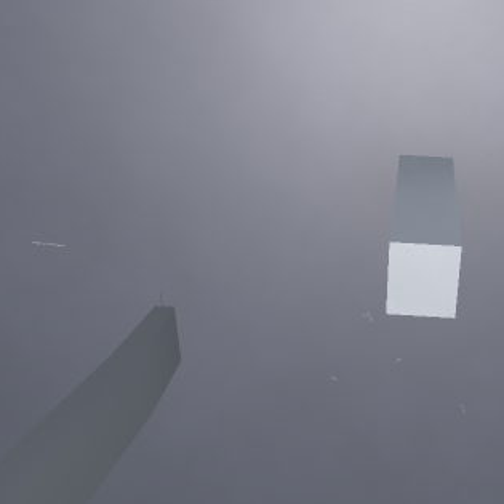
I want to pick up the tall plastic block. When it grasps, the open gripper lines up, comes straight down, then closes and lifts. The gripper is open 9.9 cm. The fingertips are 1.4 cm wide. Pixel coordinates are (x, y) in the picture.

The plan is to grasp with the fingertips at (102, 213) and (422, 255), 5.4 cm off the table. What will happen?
A finger hits the tall plastic block on the way in.
